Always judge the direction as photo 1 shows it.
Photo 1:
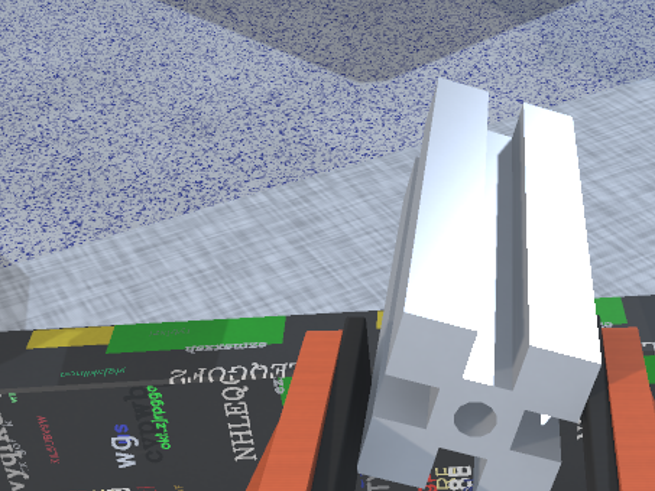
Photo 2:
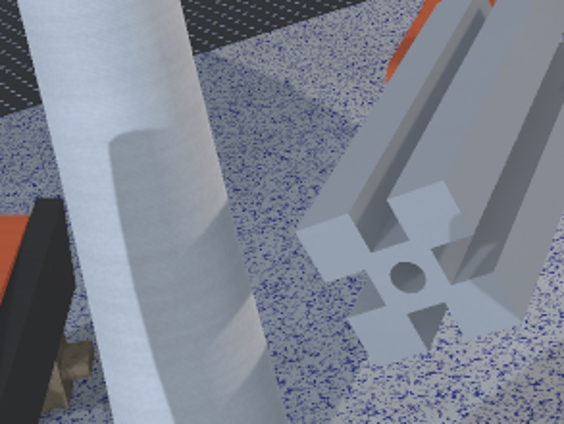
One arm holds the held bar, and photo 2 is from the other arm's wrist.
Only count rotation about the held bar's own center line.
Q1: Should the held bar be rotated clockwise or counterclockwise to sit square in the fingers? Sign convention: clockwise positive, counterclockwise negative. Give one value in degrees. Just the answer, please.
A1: -18
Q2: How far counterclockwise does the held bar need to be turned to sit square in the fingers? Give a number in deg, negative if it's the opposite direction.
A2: 18
